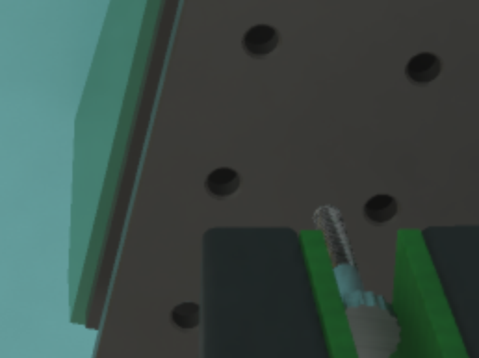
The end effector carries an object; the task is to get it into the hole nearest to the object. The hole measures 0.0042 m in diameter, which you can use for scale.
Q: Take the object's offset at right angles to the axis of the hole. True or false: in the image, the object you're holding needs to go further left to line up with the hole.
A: True
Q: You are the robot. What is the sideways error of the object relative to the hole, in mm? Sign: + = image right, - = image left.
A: +1.6 mm
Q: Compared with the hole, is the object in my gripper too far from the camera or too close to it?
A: It's too far from the camera.
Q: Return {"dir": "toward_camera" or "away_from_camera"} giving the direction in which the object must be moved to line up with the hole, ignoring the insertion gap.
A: {"dir": "toward_camera"}
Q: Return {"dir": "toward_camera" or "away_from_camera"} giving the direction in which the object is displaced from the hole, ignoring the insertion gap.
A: {"dir": "away_from_camera"}
